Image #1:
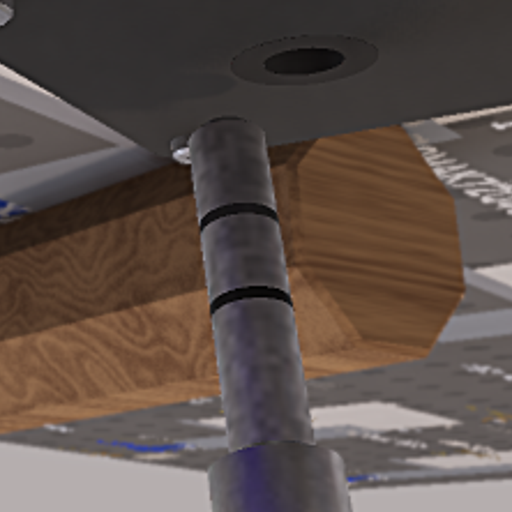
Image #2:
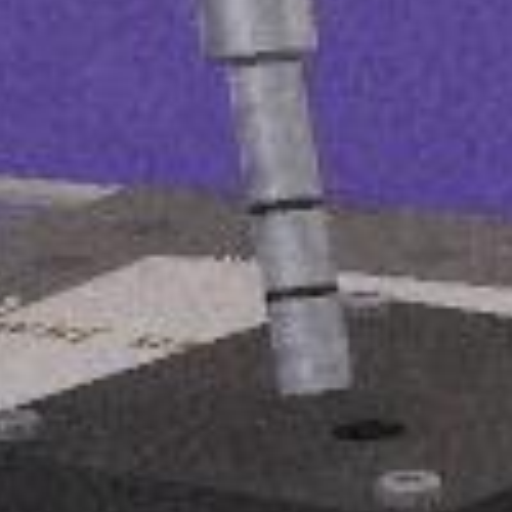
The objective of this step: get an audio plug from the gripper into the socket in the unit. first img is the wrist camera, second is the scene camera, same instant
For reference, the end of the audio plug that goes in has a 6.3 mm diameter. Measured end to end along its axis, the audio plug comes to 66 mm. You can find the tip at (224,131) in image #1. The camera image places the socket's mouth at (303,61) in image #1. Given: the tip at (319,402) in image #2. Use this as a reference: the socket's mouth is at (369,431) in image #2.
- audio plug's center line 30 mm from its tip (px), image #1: (275,469)
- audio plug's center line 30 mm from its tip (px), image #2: (261,55)
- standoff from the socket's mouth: 4.5 mm
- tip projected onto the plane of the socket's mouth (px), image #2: (323,452)
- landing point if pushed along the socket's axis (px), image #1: (220,81)
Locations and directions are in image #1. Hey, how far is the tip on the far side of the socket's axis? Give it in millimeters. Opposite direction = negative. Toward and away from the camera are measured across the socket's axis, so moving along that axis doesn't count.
3.3
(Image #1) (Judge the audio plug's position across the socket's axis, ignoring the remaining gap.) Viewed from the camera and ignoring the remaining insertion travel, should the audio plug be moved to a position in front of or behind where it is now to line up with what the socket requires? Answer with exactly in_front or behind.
in_front
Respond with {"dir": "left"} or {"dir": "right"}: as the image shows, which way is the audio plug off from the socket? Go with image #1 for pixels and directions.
{"dir": "left"}
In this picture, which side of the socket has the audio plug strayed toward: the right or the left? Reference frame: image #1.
It has strayed toward the left.
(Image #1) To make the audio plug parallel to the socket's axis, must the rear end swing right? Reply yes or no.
no
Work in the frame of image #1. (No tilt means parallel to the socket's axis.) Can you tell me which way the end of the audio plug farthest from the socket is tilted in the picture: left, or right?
Right
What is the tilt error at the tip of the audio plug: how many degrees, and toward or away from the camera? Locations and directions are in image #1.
15.4° away from the camera
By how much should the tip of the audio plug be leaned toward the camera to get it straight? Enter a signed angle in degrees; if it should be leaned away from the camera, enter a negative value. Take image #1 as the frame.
15.4°
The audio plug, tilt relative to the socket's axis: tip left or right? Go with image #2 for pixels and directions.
right
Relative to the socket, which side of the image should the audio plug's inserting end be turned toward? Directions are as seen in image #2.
Left
